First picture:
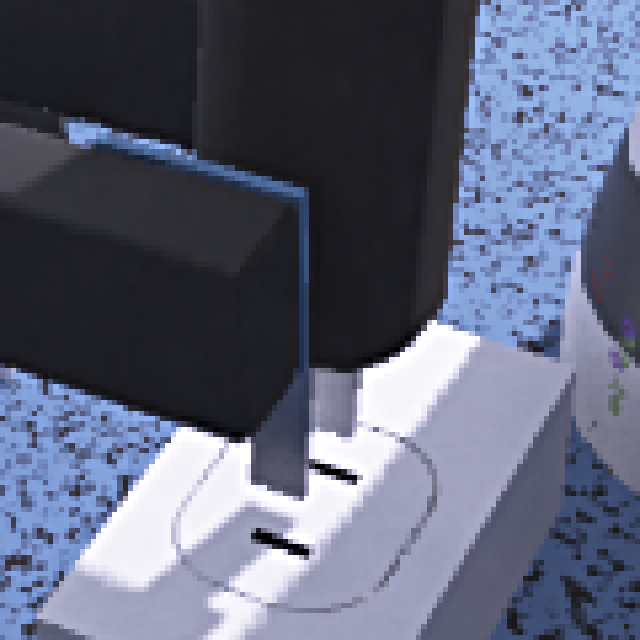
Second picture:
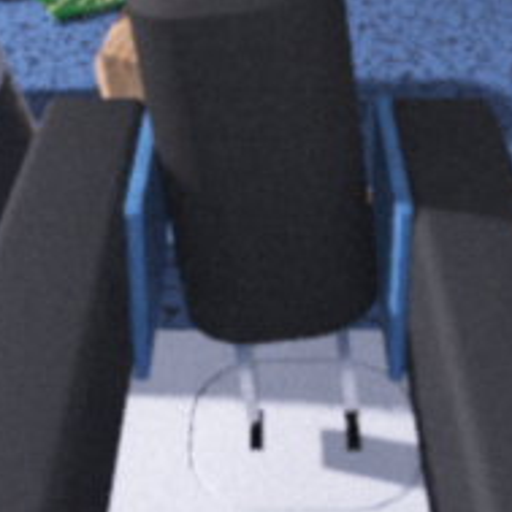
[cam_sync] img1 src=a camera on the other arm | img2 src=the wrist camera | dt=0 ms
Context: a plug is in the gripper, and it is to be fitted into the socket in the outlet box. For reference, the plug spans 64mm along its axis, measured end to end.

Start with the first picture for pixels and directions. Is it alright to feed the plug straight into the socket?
Not yet. Tilt the plug's back end 3° left and 7° towards the camera, pivoting on its leading end. Move the plug 0.07 cm towards the camera. Then guide it straight in.
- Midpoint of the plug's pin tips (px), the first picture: (303,461)
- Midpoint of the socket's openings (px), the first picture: (306,506)
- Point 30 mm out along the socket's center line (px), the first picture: (311,288)
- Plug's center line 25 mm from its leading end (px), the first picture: (319,260)
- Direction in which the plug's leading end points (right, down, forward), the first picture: [-0.02, 0.87, 0.49]
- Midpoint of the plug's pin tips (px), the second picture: (302,398)
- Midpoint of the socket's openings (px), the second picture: (305,429)
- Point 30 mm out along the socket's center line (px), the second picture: (307,240)
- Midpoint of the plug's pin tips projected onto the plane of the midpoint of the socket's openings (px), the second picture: (301,434)
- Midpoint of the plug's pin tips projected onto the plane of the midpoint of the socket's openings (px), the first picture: (302,502)
